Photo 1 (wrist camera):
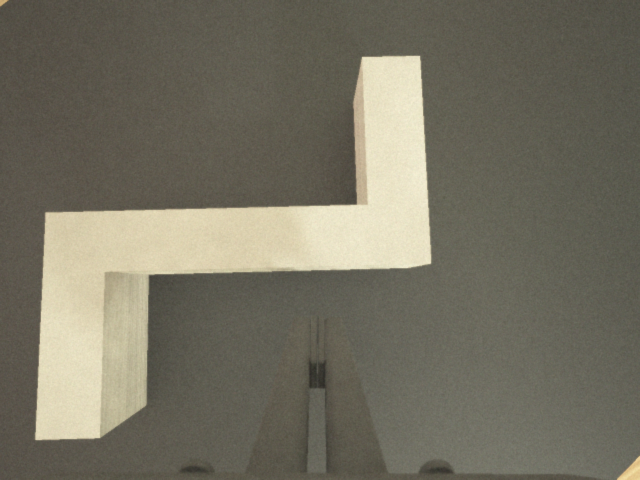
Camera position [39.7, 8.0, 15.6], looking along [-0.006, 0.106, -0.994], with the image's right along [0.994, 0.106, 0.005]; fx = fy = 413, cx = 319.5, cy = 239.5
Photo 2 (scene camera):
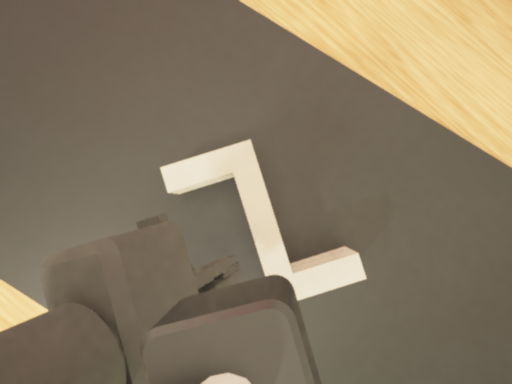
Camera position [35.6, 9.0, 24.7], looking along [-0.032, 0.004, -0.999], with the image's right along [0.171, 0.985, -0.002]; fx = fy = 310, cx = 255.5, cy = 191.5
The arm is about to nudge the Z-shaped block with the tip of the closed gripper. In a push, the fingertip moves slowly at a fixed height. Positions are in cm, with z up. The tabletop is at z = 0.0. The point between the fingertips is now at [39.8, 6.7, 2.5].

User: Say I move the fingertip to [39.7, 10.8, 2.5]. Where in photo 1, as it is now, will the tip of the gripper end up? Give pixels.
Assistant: [327, 198]

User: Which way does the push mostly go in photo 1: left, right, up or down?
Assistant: up

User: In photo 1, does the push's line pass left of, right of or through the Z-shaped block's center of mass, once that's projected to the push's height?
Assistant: Right of it

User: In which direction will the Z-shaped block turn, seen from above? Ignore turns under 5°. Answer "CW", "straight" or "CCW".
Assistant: CCW
